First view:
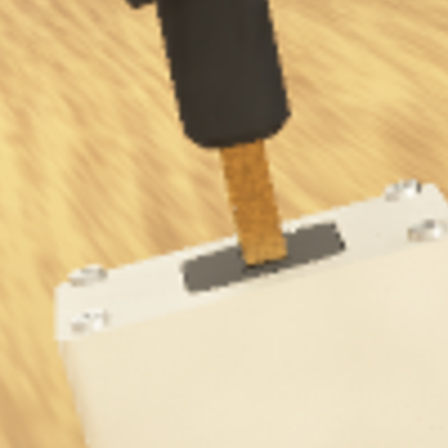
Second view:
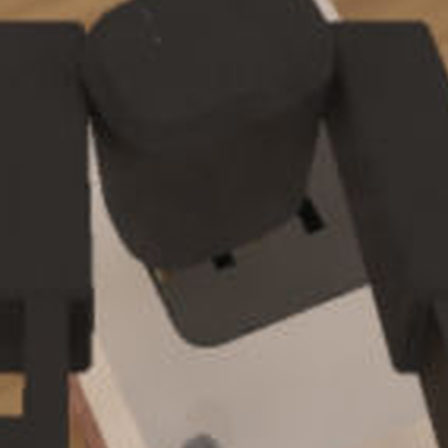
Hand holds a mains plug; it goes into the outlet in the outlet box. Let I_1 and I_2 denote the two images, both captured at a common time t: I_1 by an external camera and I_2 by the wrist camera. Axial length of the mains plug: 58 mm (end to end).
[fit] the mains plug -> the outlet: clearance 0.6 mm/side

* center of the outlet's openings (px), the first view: (262, 256)
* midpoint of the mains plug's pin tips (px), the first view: (262, 251)
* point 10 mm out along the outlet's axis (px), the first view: (245, 192)
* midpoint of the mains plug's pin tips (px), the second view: (202, 242)
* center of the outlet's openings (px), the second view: (259, 224)
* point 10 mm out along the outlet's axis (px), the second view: (266, 192)
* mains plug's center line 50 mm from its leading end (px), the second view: (206, 78)
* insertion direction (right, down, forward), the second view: [0.03, 0.50, 0.87]
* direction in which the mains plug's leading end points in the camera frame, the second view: [0.08, 0.43, 0.90]
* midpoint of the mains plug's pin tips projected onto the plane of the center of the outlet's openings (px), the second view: (202, 249)
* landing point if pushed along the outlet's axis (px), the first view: (266, 265)
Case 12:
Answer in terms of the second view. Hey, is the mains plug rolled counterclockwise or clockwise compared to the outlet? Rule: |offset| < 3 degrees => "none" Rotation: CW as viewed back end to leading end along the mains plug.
none
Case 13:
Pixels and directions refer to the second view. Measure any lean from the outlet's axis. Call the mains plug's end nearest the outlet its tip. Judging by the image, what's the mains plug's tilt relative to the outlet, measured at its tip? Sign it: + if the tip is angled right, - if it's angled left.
2°
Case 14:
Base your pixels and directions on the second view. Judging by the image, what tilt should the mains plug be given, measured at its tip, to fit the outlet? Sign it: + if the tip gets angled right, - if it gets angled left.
-2°
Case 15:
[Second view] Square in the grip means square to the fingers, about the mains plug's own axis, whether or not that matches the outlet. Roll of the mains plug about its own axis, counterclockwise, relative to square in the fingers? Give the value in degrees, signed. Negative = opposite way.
+24
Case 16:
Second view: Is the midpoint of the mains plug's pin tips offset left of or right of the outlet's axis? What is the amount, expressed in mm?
left, 6.6 mm
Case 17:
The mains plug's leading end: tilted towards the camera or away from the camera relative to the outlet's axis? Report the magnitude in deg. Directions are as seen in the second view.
away, 5 degrees
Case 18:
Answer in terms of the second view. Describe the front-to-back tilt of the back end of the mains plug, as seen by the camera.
Leaning toward the camera
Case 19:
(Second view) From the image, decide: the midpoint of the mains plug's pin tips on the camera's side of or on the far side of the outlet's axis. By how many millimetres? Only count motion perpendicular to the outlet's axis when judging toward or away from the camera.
camera's side, 4.8 mm
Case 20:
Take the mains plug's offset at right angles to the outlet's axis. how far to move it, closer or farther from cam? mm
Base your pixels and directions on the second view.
farther, 4.8 mm
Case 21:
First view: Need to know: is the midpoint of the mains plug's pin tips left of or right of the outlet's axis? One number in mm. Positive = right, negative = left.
+0.3
